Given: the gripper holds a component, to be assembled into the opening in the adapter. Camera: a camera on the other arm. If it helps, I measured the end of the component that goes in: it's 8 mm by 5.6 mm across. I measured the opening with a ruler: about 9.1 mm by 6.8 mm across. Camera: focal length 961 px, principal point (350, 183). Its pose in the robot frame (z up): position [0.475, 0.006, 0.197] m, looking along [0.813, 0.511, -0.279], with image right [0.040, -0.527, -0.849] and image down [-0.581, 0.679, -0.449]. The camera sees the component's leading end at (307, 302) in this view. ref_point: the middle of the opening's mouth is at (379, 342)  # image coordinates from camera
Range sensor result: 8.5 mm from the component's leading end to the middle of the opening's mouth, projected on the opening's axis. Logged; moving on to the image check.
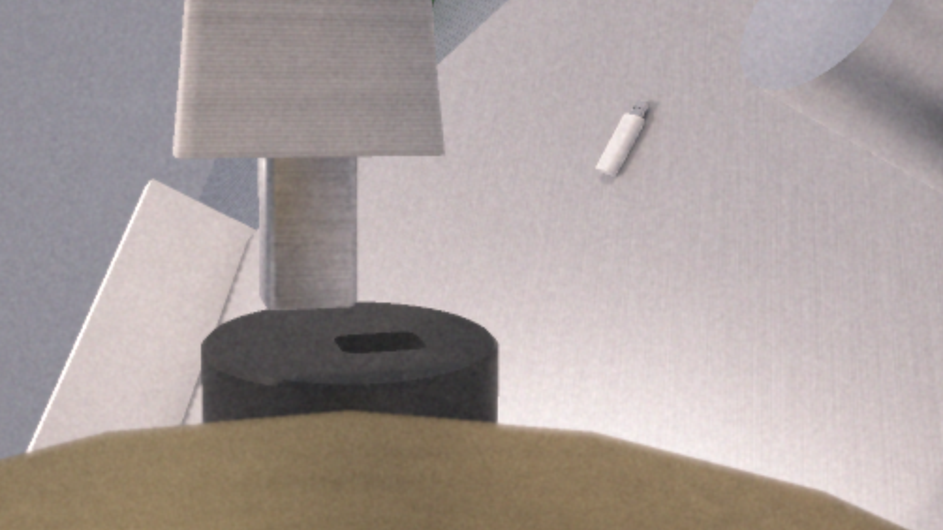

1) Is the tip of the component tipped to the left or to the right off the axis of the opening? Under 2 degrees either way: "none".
none
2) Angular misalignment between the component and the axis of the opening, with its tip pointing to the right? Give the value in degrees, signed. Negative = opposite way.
0
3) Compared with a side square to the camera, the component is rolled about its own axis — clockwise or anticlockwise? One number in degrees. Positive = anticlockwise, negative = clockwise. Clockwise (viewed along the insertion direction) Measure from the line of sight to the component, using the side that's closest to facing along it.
+10
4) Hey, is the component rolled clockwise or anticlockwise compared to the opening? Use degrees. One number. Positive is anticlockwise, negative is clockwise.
0
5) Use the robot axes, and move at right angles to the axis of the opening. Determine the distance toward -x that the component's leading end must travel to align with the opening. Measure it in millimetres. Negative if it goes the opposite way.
-14.8
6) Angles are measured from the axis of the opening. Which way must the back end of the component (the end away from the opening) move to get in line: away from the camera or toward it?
Toward it
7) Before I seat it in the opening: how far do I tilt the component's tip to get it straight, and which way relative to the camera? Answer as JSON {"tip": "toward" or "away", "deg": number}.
{"tip": "away", "deg": 3}
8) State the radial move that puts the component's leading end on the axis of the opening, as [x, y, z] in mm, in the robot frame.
[14.8, 3.4, -9.4]
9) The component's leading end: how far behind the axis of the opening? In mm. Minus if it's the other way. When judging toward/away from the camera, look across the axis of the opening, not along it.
-16.5
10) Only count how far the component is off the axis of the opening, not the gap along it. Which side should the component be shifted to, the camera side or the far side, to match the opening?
The far side, 16.5 mm.
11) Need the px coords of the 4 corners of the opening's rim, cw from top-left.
(331, 336), (412, 330), (431, 348), (344, 354)
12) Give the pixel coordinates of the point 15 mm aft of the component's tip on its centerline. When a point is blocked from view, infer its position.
(307, 129)
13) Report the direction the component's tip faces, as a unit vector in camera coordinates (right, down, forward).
[0.00, 1.00, 0.08]
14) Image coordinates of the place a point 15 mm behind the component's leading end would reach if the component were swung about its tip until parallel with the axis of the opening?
(306, 130)
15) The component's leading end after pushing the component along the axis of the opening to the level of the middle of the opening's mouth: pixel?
(308, 396)
